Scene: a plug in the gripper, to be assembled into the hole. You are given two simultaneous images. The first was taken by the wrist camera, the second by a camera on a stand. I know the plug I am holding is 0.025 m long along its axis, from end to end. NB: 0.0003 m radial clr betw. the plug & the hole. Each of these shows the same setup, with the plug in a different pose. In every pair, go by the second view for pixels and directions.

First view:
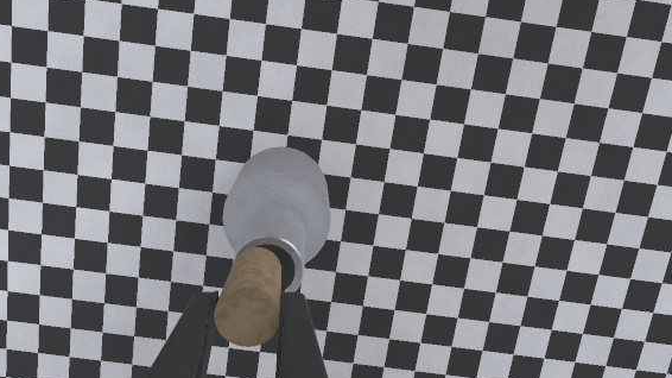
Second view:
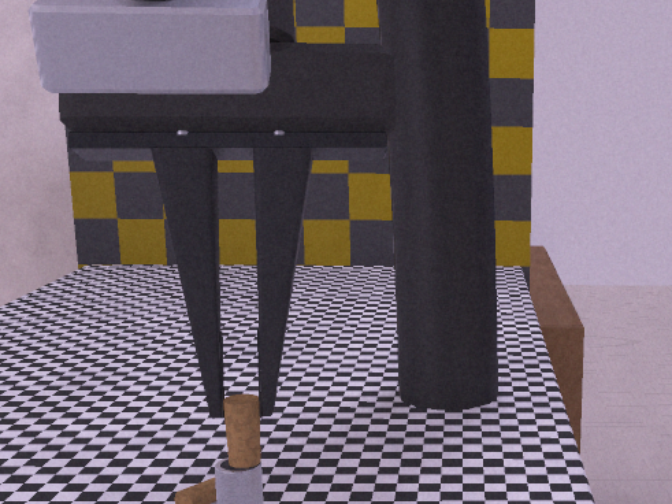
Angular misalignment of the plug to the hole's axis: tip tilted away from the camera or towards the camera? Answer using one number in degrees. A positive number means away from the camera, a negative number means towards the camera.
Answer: 0.0
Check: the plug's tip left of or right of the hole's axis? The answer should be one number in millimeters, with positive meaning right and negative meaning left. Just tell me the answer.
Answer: 2.5
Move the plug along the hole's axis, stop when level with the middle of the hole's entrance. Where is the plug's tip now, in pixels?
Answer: [244, 463]

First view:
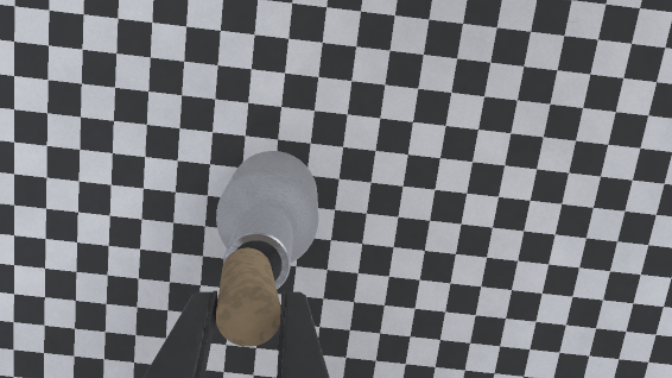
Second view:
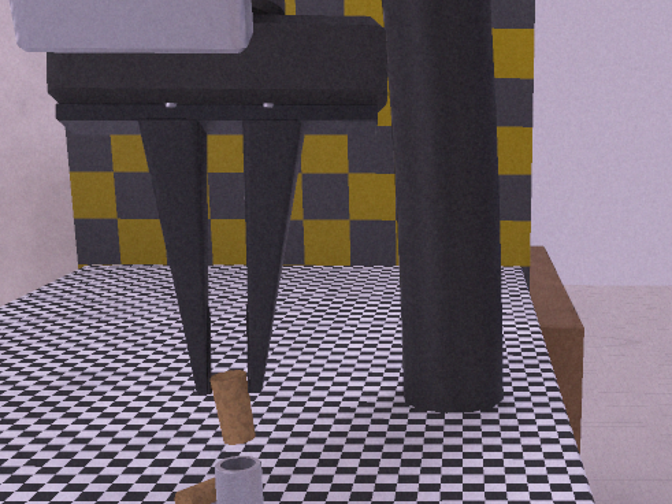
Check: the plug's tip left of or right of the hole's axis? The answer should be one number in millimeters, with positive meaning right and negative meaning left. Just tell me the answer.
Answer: 1.1
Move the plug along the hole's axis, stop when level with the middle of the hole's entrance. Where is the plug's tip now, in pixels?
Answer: [241, 466]
